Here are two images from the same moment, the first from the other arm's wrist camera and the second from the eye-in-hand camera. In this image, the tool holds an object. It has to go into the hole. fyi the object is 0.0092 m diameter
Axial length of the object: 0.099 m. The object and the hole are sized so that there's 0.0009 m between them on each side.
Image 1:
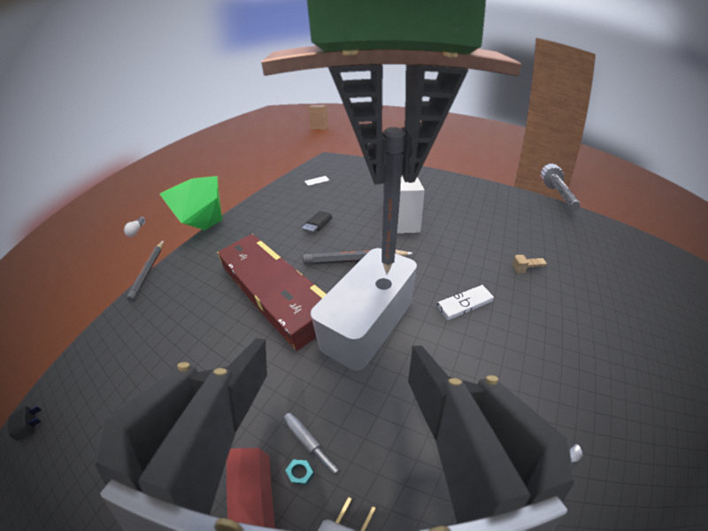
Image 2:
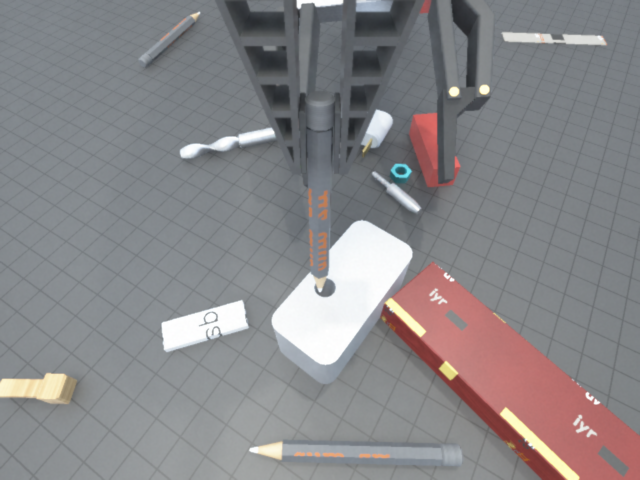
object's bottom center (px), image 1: (386, 274)
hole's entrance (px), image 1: (383, 283)
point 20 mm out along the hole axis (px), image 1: (384, 259)
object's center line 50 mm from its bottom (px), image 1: (390, 216)
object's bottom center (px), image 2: (319, 291)
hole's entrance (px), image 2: (325, 287)
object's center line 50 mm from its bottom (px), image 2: (319, 215)
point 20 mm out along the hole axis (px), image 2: (325, 267)
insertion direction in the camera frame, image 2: [0.01, 0.55, 0.83]
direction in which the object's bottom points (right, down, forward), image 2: [0.00, 0.69, 0.72]
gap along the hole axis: 4.0 mm
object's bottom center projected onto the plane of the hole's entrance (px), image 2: (320, 294)
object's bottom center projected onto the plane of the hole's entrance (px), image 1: (386, 279)
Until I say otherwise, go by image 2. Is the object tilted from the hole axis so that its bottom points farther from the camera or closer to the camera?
closer
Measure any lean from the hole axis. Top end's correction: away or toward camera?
toward
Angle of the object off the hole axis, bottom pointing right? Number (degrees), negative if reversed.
-1
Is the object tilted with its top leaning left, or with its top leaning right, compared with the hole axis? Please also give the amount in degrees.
right, 1°
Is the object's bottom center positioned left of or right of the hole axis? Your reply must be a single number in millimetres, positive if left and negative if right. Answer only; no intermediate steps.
2.5
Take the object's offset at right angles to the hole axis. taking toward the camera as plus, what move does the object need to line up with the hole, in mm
-4.0 mm
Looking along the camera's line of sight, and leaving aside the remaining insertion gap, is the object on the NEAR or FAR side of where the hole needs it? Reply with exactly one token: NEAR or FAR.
NEAR
